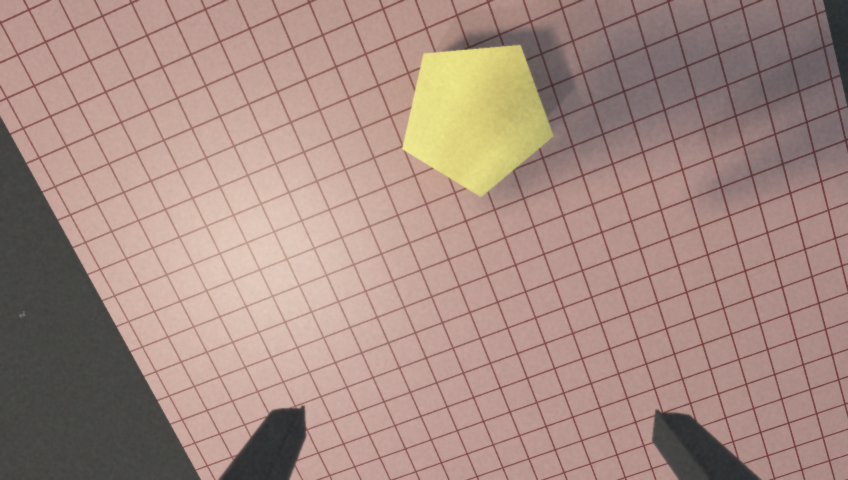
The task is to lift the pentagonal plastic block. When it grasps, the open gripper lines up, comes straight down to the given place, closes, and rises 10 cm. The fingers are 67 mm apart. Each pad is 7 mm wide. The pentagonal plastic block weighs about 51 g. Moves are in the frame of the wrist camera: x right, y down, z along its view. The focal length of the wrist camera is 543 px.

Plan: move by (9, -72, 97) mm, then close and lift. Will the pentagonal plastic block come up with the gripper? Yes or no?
Yes

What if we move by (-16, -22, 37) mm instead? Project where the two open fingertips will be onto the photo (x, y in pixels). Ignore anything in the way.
(276, 290) and (532, 293)

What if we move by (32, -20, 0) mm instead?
(471, 317) and (819, 320)
